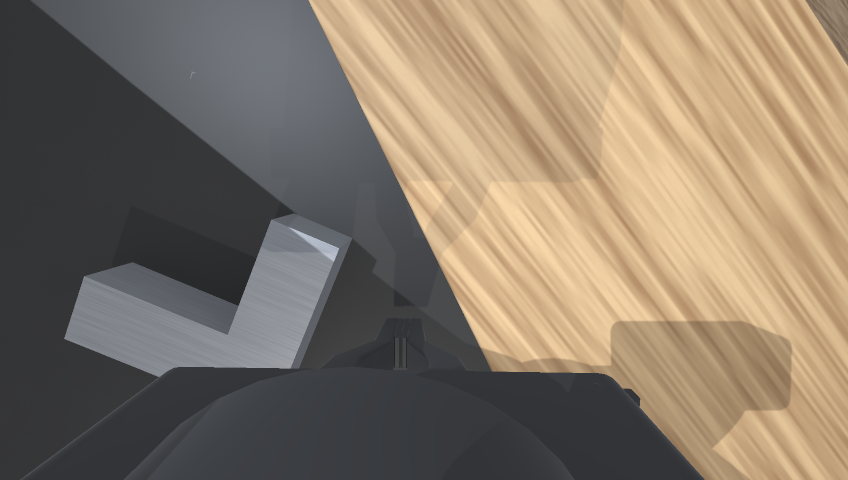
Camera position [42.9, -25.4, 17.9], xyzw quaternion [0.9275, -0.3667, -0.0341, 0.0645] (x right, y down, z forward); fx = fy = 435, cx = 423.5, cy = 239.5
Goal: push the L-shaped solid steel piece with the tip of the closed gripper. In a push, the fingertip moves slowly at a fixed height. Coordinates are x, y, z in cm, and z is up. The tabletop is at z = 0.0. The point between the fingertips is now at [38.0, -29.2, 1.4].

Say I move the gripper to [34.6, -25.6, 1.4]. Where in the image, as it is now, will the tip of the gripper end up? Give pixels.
[281, 324]

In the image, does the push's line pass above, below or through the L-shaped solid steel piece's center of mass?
Through it

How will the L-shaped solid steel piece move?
It slides along with almost no turn.

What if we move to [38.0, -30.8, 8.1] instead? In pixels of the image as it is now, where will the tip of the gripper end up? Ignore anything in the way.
[434, 476]

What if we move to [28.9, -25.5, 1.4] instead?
[183, 413]

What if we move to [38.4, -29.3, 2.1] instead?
[413, 335]

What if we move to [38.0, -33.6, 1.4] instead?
[479, 410]
